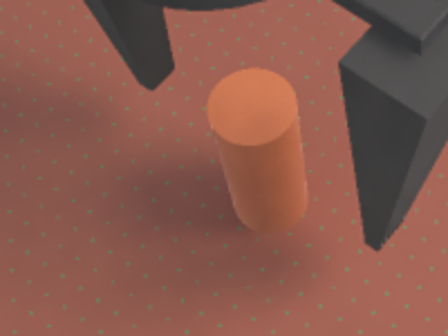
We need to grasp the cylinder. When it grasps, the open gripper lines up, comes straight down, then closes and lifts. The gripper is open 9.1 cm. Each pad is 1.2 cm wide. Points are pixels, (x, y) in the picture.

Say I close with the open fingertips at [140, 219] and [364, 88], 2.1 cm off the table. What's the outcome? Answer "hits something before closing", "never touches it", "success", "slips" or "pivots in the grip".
success
